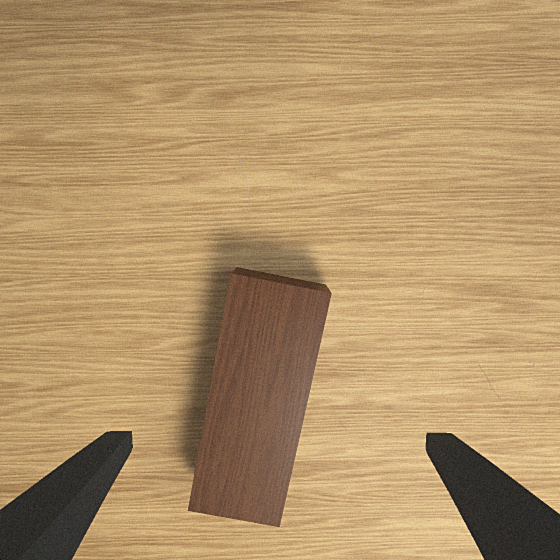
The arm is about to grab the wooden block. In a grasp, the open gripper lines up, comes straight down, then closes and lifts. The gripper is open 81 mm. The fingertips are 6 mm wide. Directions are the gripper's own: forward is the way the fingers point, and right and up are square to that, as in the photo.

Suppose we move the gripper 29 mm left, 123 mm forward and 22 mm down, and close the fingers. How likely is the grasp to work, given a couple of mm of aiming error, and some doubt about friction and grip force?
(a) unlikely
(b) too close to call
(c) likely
a
